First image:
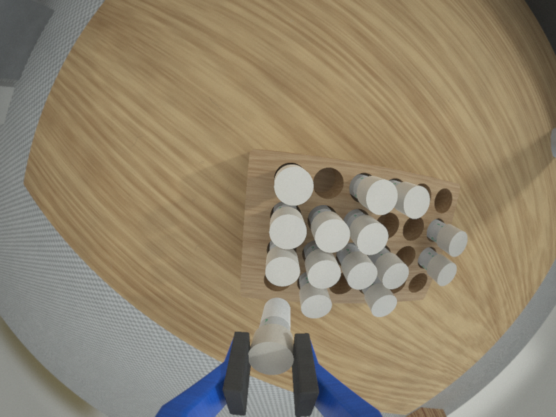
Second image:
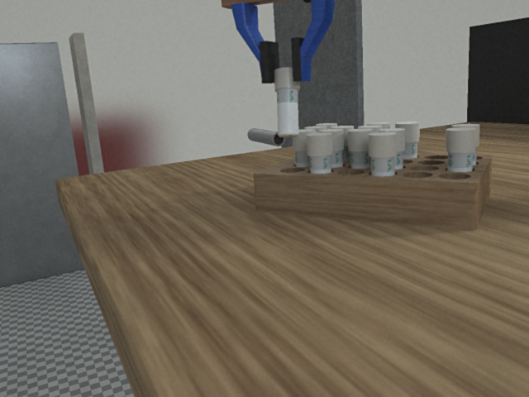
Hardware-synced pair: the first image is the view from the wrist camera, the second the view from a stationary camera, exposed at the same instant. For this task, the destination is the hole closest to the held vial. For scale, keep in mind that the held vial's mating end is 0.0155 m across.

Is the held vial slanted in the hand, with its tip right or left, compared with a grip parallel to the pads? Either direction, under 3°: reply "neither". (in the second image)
right

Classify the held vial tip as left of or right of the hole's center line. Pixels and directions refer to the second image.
left

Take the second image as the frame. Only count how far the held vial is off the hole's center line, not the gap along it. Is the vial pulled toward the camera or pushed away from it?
pulled

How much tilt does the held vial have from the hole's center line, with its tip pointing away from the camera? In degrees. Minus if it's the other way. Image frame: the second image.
-14.0

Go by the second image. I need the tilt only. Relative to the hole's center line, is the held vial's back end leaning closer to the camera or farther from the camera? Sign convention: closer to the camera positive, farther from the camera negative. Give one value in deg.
-14.0

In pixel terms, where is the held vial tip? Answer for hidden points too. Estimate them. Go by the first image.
(277, 308)

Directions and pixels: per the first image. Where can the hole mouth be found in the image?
(277, 280)

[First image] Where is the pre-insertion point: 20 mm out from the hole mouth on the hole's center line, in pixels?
(277, 297)

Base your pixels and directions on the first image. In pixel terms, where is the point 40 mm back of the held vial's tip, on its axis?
(272, 347)

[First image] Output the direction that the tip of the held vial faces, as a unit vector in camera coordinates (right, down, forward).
[0.05, -0.02, 1.00]

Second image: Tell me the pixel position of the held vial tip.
(288, 136)

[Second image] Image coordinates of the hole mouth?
(292, 170)

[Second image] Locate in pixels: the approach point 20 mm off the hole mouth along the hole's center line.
(291, 144)

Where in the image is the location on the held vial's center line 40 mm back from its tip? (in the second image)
(287, 82)

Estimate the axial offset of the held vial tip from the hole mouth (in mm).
26 mm

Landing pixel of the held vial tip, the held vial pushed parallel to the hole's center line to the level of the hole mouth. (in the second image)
(290, 171)

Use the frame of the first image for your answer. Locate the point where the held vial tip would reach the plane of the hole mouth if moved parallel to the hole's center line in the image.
(277, 284)
